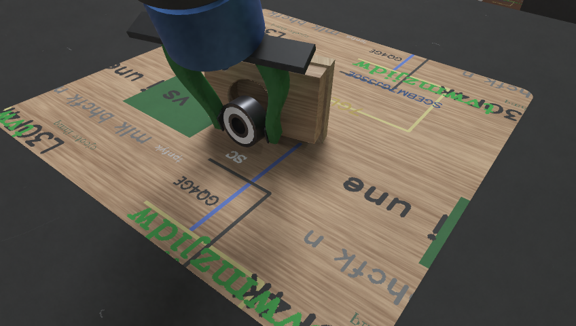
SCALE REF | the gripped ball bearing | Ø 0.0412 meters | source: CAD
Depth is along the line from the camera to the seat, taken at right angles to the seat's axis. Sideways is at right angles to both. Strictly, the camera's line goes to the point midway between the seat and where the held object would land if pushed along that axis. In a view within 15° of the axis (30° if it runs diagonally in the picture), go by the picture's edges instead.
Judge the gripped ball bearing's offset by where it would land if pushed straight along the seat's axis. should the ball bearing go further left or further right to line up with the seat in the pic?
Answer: further left
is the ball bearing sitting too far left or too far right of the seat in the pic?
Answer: too far right
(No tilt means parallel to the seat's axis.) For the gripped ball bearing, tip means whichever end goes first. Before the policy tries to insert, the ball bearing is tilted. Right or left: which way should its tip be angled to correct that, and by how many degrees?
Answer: Left, 13 degrees
